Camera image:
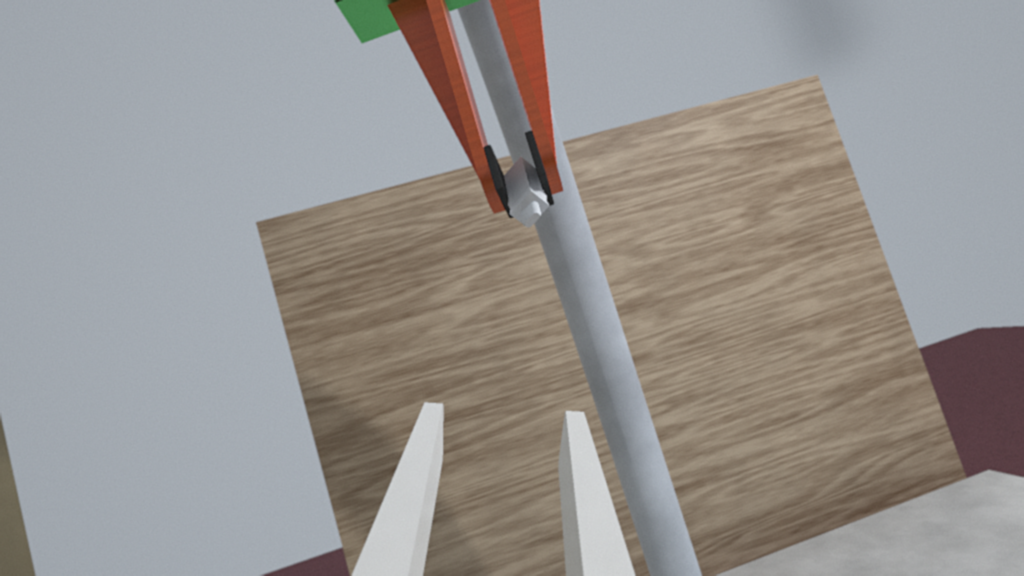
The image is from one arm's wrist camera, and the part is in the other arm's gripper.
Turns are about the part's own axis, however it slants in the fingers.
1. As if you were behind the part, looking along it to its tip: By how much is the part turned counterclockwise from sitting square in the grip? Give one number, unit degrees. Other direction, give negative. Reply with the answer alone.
-31
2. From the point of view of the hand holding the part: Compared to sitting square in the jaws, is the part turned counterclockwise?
No
